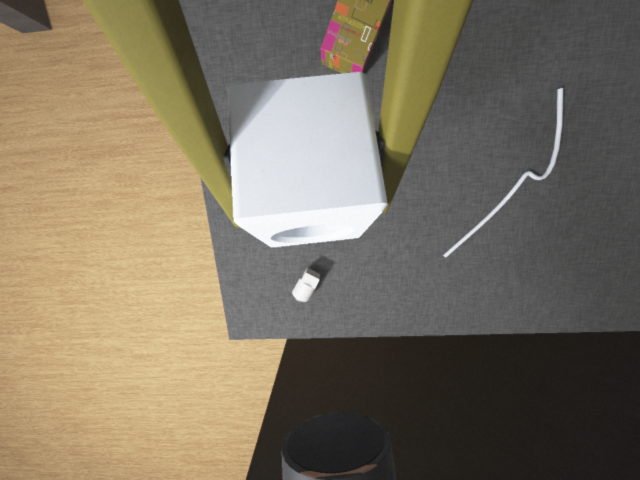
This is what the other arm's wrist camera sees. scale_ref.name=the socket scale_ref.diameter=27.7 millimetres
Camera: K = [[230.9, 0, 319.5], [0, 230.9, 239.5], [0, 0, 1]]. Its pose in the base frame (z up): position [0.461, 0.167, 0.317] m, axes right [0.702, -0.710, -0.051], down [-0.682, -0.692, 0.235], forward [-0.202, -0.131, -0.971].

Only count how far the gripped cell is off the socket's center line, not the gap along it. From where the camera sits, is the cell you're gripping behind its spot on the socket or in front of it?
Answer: In front
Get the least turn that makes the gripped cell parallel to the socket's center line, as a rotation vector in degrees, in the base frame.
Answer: [4, -2, 1]
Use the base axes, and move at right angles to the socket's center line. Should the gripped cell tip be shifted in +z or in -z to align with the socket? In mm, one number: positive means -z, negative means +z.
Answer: 20.8
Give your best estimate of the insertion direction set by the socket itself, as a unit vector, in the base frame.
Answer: [0.56, 0.73, -0.39]
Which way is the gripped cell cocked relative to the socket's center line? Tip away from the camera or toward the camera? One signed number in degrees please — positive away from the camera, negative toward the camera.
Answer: 4
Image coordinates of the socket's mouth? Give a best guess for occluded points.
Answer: (312, 235)
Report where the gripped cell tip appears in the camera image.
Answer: (335, 436)
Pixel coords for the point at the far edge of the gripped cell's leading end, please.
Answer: (332, 411)
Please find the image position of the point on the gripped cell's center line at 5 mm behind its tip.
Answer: (337, 461)
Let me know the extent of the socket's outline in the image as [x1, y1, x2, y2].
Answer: [275, 226, 348, 242]
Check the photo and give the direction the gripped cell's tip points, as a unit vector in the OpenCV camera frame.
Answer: [-0.09, -0.97, 0.24]
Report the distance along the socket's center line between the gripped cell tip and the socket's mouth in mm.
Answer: 54.8 mm
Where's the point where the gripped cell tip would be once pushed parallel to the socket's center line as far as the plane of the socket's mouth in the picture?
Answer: (311, 219)
